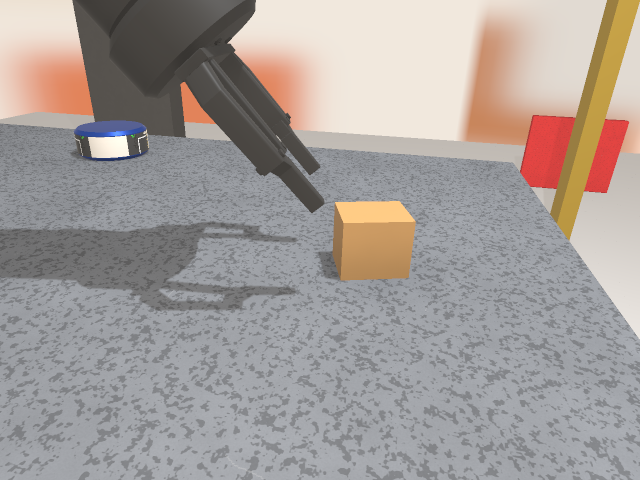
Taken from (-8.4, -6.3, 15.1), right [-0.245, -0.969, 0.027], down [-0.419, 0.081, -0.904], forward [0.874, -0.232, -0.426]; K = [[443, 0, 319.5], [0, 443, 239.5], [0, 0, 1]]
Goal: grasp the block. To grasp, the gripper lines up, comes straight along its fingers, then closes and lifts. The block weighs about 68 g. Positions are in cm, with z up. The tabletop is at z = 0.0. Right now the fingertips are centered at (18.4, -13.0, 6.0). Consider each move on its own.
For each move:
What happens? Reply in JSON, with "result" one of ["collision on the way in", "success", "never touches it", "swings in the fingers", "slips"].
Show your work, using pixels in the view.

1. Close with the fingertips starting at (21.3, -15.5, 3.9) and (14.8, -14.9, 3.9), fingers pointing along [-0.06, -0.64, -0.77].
Open fingertips: (339, 199) and (358, 235)
Their height above the table: 3.9 cm
Way in: clear.
The fingers overlap it by 0.6 cm from their tips.
Width at the pads: 3.7 cm
Once gripped, the pads press on it head-on.
Weight: about 68 g
Center of mass: (371, 239)
The pads can hold that.
Answer: {"result": "success"}

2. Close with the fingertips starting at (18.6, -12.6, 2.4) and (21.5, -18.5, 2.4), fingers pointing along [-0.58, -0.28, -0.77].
Open fingertips: (308, 235) and (373, 214)
Their height above the table: 2.4 cm
Way in: clear.
The fingers overlap it by 0.9 cm from their tips.
They meet a corner or a slope.
That's too steep for friction to hold.
Answer: {"result": "slips"}

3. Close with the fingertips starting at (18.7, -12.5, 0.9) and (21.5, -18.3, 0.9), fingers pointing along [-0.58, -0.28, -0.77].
Open fingertips: (305, 254) and (370, 231)
Their height above the table: 0.9 cm
Way in: clear.
The fingers overlap it by 0.7 cm from their tips.
They meet a corner or a slope.
That's too steep for friction to hold.
Answer: {"result": "slips"}

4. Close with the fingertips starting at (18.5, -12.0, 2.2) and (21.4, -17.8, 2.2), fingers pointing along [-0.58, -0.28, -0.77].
Open fingertips: (300, 239) and (366, 218)
Their height above the table: 2.2 cm
Way in: clear.
The fingers overlap it by 0.6 cm from their tips.
They meet a corner or a slope.
That's too steep for friction to hold.
Answer: {"result": "slips"}

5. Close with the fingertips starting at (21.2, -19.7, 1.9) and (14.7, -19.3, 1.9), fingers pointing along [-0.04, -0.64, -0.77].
Open fingertips: (389, 221) and (422, 259)
Their height above the table: 1.9 cm
Way in: clear.
The fingers overlap it by 3.4 cm from their tips.
Width at the pads: 3.7 cm
Once gripped, the pads press on it head-on.
Weight: about 68 g
Center of mass: (371, 239)
The pads can hold that.
Answer: {"result": "success"}
